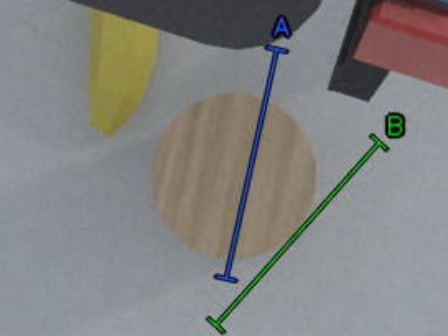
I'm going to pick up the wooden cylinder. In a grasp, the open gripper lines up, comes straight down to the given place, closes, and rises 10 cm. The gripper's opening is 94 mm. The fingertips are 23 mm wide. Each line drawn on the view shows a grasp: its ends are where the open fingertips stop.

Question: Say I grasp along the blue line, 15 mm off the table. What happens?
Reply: It's held firmly, and lifts cleanly.
